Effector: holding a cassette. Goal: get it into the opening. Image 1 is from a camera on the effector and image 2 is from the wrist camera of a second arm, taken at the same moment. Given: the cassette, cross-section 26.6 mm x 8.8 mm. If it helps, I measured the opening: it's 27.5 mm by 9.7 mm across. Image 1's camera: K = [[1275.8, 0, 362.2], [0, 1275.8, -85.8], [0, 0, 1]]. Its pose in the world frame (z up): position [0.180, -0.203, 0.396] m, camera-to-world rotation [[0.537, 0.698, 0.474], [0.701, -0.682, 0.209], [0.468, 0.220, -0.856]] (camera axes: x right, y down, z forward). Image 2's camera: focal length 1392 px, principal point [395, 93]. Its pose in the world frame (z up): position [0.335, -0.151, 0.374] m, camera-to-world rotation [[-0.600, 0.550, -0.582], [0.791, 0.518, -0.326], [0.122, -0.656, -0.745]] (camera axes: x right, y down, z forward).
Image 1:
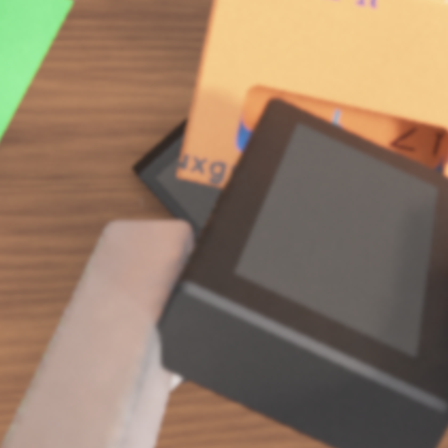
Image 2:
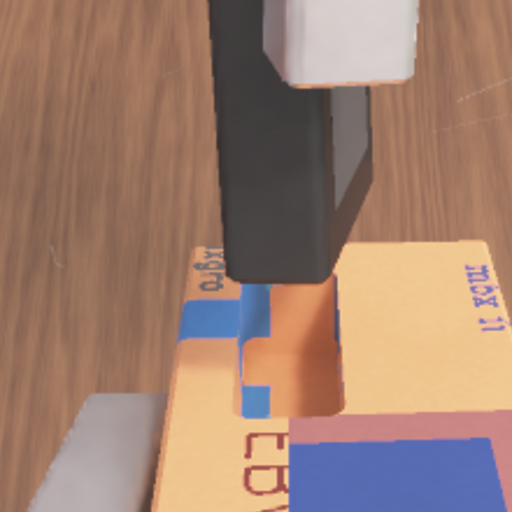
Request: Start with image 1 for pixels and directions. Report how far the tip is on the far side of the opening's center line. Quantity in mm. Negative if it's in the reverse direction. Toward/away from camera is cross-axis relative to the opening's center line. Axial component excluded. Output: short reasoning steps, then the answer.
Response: Image 1: tip at [357, 168], opening at [344, 140]
Image 2: tip at [306, 228], opening at [289, 336]
Let g be the gap along the axis, d the offset away from image 1's camera, and s the offset to the right in image 1
s ≈ 2.0 mm
In image 1 it looks 3.2 mm out along the axis: 0.38 g + 0.92 d - 0.01 s = 3.2
In image 2 it looks 9.5 mm out along the axis: 0.87 g - 0.06 d - 0.49 s = 9.5
Solving: g = 11.9 mm, d = -1.4 mm
Answer: -1.4
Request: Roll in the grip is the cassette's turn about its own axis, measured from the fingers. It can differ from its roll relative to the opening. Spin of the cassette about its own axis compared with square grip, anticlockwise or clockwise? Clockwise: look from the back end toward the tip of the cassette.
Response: Clockwise
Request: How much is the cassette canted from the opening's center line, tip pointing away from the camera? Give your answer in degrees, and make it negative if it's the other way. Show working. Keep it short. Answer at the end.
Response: Tip at [357, 168]
30 mm back along its center line: [321, 298]
If it were straight, that would be at [346, 295]
The difference has a component of 5.7 px further from the camera
At about 9.41 px/mm, that's 5.7 / 9.41 = 0.6 mm
Its back end leans asin(0.6 / 30) = 1° that way, so its tip points nearer to the camera
Answer: -1
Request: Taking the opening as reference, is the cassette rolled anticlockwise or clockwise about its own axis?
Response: Clockwise
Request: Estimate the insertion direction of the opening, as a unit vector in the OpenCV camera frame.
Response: [0.03, -0.21, 0.98]
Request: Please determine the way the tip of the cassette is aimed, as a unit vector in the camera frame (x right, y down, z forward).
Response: [0.11, -0.23, 0.97]
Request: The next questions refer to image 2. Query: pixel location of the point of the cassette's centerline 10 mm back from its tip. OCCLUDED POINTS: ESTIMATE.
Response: [301, 121]
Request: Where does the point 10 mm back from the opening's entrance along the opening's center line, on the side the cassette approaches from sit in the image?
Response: [287, 239]
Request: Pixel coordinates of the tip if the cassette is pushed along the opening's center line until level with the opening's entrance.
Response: [307, 345]
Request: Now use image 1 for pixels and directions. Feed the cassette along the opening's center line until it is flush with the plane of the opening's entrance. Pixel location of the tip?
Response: [360, 131]
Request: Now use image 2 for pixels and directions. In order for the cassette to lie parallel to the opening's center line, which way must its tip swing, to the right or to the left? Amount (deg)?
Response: 2° left
